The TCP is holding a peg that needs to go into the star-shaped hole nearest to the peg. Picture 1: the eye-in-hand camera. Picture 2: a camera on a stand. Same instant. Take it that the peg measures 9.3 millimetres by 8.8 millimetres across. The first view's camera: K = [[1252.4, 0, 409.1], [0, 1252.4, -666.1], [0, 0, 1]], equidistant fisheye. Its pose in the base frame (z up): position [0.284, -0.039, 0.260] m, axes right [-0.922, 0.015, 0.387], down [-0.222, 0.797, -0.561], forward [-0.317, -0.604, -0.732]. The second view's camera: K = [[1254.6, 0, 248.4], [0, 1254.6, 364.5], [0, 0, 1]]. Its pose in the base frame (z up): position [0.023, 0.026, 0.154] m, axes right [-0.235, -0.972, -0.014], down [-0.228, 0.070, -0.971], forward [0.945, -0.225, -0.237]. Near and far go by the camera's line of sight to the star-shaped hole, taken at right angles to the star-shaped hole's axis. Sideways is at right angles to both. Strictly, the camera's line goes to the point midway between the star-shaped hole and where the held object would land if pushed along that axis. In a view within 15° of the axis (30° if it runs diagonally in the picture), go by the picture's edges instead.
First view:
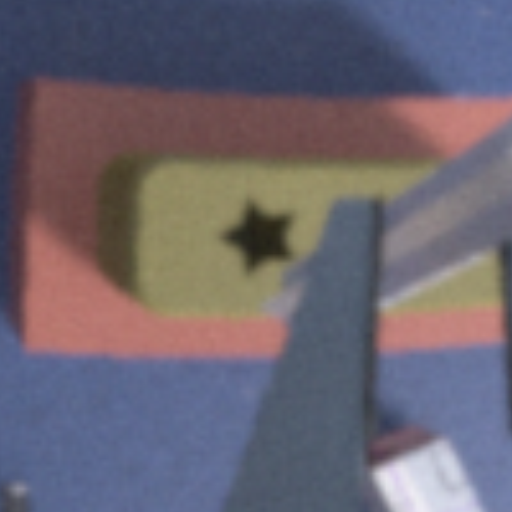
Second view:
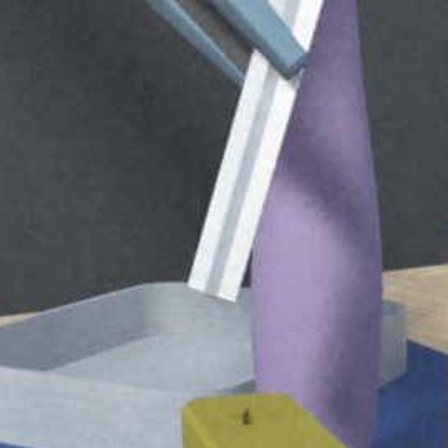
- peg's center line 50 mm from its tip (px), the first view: x=484, y=202
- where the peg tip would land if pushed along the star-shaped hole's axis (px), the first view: x=244, y=287
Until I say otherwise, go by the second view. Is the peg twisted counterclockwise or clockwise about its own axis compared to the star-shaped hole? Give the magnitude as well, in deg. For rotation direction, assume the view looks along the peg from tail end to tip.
0°
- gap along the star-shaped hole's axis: 22.1 mm
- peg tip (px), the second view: x=213, y=296
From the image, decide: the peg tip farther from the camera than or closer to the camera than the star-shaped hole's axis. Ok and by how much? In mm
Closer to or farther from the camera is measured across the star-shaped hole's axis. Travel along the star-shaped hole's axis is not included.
farther, 0.5 mm
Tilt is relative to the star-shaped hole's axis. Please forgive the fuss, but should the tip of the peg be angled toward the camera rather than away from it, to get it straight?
No
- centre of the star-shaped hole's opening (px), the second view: x=256, y=416
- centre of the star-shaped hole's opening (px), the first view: x=261, y=237
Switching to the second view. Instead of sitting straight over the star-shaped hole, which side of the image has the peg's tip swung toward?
Left
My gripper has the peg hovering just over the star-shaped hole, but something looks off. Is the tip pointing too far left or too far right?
Too far left.
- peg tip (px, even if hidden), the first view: x=298, y=307
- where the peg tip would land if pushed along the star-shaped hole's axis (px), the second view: x=216, y=416
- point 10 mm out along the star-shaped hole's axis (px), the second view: x=256, y=362
